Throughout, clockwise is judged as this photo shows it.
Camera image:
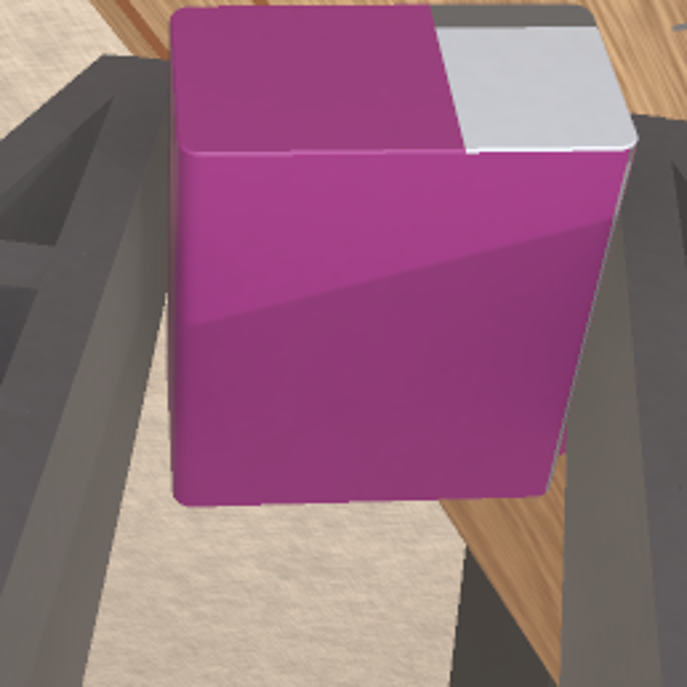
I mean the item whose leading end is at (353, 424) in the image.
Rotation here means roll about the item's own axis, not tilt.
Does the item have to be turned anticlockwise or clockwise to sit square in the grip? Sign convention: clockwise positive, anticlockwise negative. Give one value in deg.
12
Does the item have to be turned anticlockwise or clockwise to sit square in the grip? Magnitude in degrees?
clockwise, 12°
